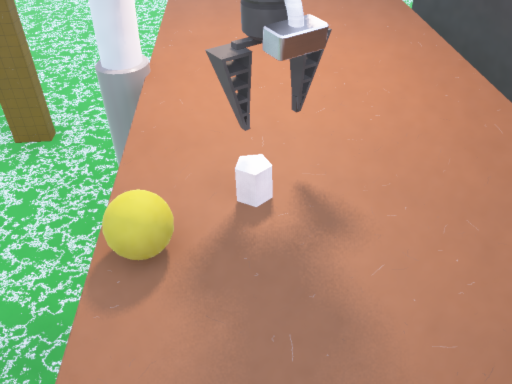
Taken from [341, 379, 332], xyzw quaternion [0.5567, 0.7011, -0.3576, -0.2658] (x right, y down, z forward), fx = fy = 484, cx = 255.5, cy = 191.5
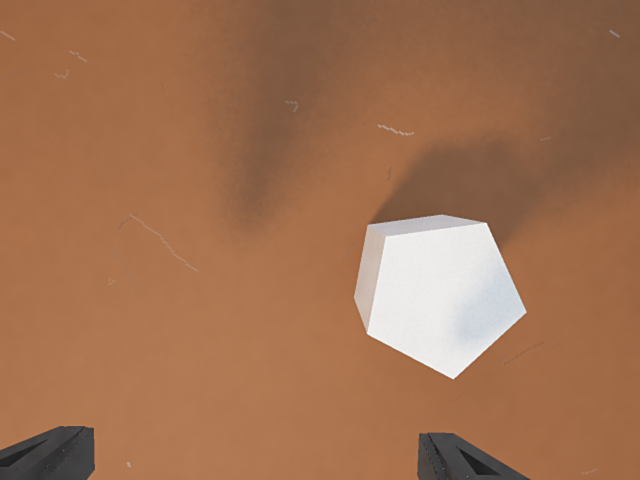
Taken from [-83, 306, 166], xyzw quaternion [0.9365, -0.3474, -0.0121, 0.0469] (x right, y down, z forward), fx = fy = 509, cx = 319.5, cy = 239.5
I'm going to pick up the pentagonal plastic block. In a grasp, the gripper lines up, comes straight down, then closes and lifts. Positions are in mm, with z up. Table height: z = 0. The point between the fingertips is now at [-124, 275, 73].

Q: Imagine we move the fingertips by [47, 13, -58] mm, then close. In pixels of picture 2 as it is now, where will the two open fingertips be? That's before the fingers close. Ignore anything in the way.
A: [265, 220] and [472, 225]

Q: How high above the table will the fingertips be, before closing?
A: 14 mm

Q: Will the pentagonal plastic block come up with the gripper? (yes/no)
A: no

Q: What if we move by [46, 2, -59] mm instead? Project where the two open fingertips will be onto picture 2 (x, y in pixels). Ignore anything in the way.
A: [287, 250] and [491, 254]

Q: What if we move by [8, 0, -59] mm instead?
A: [196, 335] and [399, 339]

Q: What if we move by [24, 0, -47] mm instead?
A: [229, 310] and [449, 314]

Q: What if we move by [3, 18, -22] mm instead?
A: [93, 336] and [361, 342]

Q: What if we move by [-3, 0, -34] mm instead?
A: [144, 388] and [382, 392]

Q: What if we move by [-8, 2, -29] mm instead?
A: [116, 402] and [365, 407]
